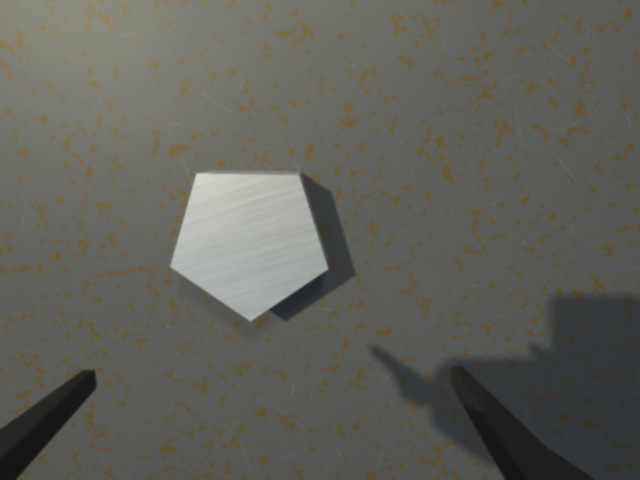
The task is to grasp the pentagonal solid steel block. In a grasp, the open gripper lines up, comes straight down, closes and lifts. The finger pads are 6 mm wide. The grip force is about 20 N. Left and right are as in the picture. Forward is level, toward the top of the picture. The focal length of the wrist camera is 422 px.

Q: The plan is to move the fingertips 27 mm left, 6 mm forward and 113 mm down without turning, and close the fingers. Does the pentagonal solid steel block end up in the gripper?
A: No.

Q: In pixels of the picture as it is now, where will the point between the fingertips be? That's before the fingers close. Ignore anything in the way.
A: [241, 248]

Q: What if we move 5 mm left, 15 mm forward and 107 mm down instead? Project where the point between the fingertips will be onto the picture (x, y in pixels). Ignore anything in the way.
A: [282, 233]

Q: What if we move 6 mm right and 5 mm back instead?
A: [297, 394]

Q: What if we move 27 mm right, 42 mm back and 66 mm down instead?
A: [354, 382]

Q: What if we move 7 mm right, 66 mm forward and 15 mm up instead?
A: [296, 96]

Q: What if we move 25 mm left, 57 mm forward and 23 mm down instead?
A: [185, 148]

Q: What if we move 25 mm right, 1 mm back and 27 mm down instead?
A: [360, 332]

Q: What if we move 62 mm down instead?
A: [288, 293]
